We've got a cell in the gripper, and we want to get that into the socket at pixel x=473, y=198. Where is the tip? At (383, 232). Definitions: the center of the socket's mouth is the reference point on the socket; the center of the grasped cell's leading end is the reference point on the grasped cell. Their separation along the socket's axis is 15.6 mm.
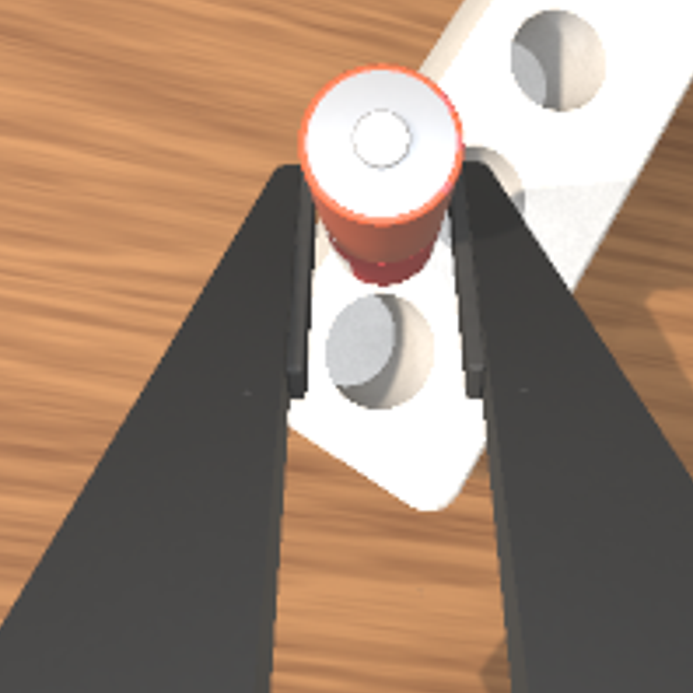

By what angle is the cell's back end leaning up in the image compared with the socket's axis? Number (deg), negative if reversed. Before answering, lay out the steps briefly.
Tip at (383, 232)
50 mm back along its center line: (381, 141)
If it were straight, that would be at (519, 226)
The difference has a component of 98.6 px up in the image
At about 11.8 px/mm, that's 98.6 / 11.8 = 8.4 mm
Its back end leans asin(8.4 / 50) = 10° that way, so its tip points down in the image
Answer: 10
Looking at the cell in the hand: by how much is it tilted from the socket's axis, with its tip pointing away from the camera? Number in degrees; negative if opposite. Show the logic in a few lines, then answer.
Tip at (383, 232)
50 mm back along its center line: (381, 141)
If it were straight, that would be at (519, 226)
The difference has a component of 120.8 px towards the camera
At about 11.22 px/mm, that's 120.8 / 11.22 = 10.8 mm
Its back end leans asin(10.8 / 50) = 12° that way, so its tip points away from the camera
Answer: 12
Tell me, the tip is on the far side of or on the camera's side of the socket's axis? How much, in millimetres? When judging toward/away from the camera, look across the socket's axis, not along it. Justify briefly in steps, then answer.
Tip at (383, 232), socket at (473, 198)
Gap along the axis ≈ 15.6 mm
Pushed straight in, it lands at (358, 234)
Its miss has a component of 117.9 px towards the camera
Scale that way ≈ 6.33 px/mm
Offset = 117.9 / 6.33 = 18.6 mm
Answer: camera's side, 18.6 mm
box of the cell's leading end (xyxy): [330, 180, 435, 286]
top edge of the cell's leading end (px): (377, 181)
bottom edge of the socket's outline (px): (480, 253)
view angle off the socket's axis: 19°
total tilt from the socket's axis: 16°
